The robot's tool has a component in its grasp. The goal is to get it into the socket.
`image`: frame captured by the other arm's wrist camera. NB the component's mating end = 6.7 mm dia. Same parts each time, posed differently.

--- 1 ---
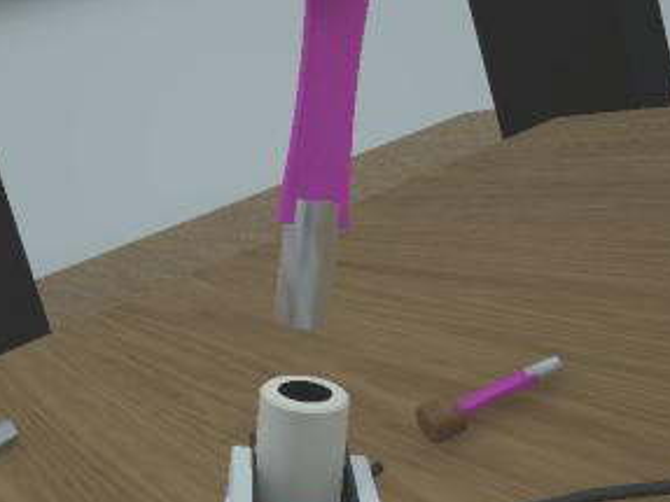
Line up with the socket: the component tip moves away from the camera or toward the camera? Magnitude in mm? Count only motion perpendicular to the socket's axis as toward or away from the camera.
Toward, 0.4 mm
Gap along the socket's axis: 8.5 mm

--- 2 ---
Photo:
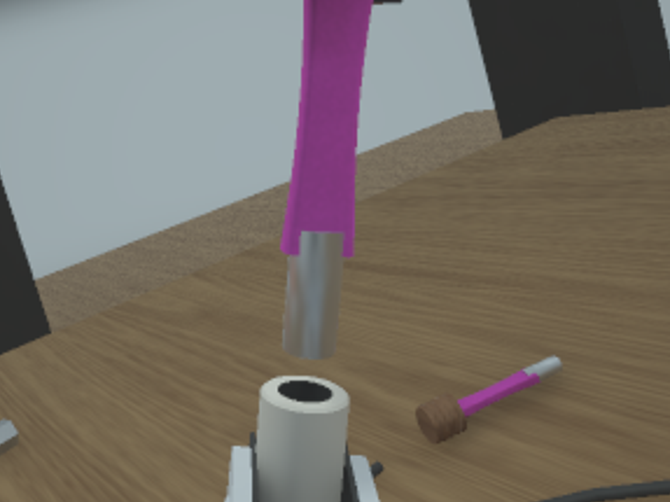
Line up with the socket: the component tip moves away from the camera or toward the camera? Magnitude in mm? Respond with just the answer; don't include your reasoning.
0.0 mm
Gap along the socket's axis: 5.2 mm

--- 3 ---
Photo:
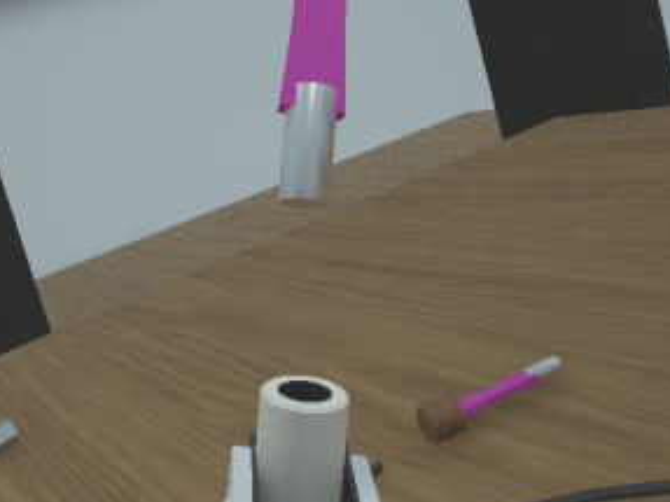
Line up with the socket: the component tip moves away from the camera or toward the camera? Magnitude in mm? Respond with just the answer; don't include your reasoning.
Toward, 5.0 mm
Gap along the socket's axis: 22.4 mm

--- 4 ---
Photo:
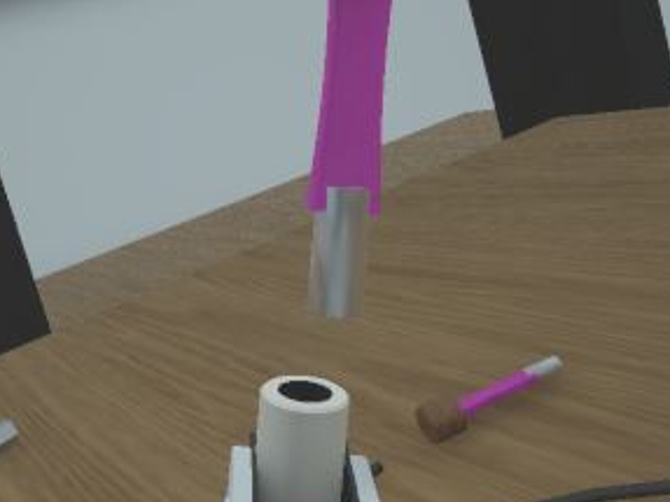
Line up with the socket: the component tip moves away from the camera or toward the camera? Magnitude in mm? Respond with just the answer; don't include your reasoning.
Away, 1.0 mm
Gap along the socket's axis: 10.7 mm

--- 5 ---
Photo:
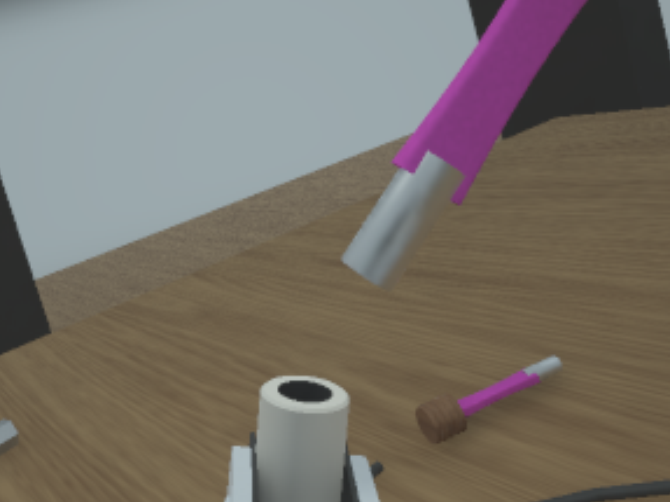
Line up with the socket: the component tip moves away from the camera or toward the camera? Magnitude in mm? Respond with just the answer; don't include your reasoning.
Away, 6.7 mm
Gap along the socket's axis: 16.9 mm

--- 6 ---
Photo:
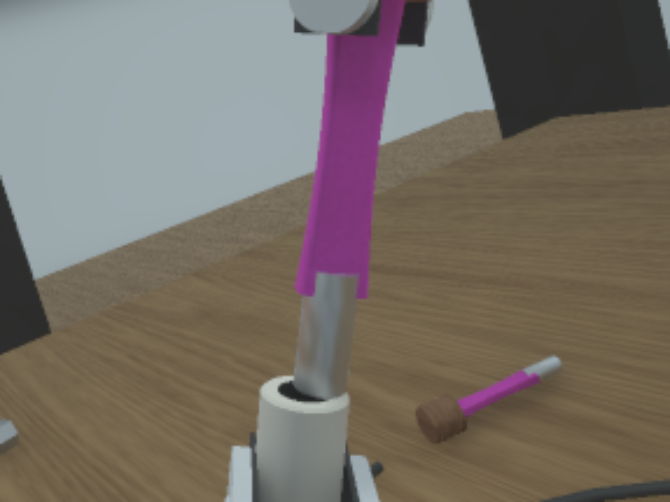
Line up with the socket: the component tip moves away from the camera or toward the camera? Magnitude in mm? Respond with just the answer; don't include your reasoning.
Toward, 0.9 mm
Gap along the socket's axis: 0.3 mm
